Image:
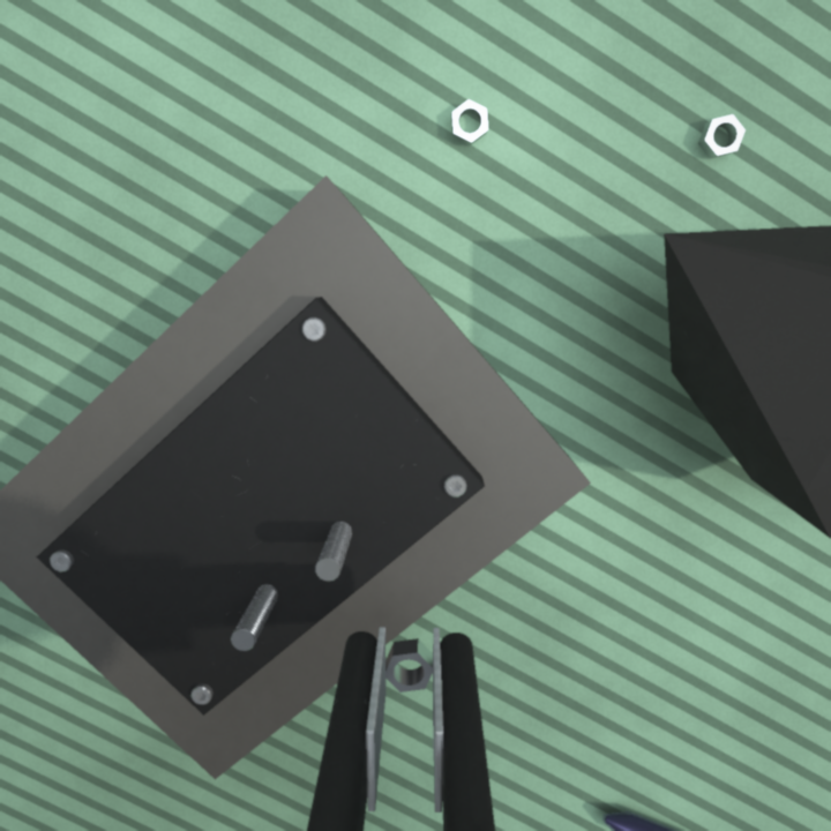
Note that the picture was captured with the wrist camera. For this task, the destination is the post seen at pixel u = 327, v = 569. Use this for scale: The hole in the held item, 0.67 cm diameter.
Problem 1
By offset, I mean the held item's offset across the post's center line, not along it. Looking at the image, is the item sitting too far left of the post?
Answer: No
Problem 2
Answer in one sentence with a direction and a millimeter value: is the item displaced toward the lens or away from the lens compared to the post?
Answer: It is displaced 13.9 mm away from the lens.
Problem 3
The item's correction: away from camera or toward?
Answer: Toward the camera.
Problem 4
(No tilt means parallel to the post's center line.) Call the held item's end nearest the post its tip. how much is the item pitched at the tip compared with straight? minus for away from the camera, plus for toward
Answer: +5.1°
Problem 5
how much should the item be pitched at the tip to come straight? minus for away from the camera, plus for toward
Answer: -5.1°
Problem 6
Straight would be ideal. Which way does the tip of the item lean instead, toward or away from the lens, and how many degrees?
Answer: Toward the lens, 5.1°
